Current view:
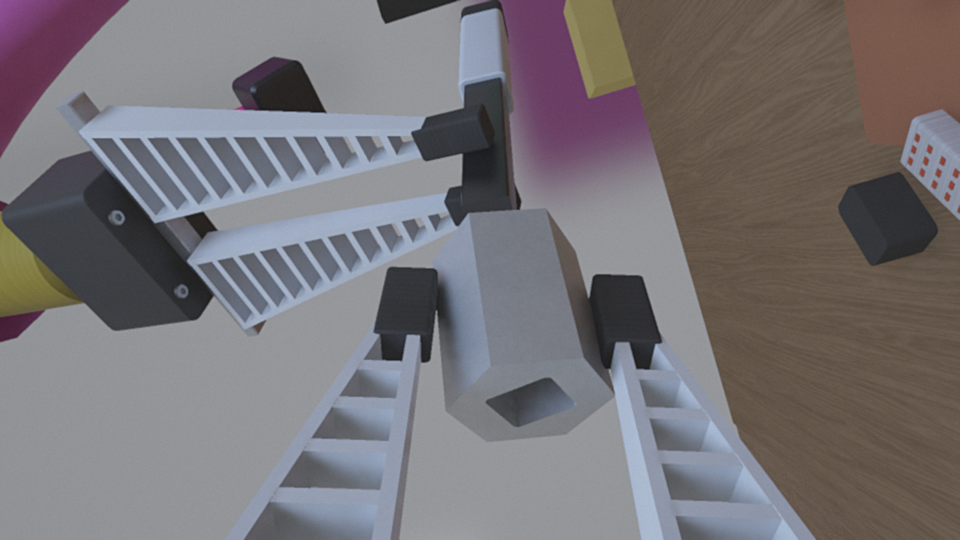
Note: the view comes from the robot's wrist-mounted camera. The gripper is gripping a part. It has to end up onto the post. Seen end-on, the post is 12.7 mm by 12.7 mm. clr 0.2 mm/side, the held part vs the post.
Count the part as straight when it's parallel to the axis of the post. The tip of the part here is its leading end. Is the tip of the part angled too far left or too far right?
Too far left

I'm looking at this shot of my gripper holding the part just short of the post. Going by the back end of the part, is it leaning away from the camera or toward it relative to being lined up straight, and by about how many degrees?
Away from the camera, 8°

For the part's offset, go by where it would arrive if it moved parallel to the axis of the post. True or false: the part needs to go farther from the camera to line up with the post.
True

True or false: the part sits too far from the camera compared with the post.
False

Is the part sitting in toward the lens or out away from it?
in

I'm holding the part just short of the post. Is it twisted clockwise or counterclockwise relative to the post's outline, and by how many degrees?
Counterclockwise, 16 degrees.

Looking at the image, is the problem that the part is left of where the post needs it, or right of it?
It's right of it.
